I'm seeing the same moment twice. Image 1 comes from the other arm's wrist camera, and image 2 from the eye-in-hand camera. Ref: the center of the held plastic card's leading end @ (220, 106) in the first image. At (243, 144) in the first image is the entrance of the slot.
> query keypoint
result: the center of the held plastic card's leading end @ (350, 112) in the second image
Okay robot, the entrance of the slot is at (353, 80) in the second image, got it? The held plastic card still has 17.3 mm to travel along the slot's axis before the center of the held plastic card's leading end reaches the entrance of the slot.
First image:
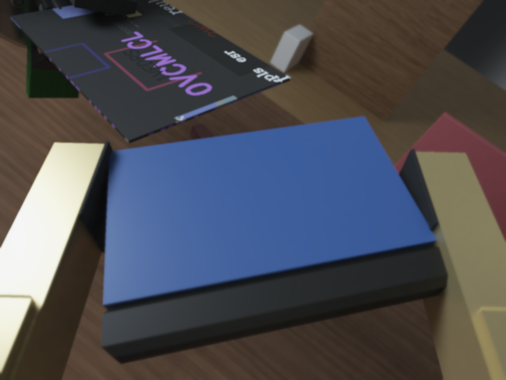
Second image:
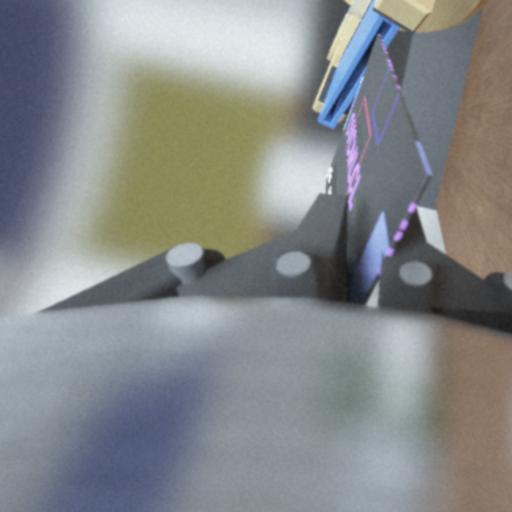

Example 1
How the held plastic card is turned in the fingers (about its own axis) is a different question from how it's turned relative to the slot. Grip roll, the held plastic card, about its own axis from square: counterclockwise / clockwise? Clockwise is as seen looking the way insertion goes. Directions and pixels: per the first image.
clockwise
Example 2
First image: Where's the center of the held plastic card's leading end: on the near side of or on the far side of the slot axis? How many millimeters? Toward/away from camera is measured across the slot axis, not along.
far side, 2 mm
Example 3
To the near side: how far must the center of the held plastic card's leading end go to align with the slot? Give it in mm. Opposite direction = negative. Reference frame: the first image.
2
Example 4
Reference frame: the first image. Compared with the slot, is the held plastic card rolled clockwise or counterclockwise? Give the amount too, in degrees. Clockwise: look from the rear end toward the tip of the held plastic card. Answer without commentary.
counterclockwise, 7 degrees
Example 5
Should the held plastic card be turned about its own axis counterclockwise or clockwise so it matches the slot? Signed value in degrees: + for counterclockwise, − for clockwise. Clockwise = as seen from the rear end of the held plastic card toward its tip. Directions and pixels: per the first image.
-7
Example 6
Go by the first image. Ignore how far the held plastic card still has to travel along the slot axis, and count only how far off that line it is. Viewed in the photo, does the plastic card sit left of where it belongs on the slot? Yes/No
Yes
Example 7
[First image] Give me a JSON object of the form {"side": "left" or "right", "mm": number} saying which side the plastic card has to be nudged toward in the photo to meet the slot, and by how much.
{"side": "right", "mm": 3}
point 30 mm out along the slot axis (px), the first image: (224, 71)
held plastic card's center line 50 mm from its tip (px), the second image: (356, 192)
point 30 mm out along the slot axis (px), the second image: (332, 143)
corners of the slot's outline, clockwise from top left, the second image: (383, 21), (392, 26), (330, 124), (323, 120)
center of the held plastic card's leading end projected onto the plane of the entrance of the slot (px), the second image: (361, 77)
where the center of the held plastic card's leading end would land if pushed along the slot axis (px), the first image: (231, 152)
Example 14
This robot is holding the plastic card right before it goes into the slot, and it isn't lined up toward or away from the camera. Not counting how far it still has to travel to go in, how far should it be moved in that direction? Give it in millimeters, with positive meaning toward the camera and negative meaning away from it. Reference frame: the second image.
-3 mm
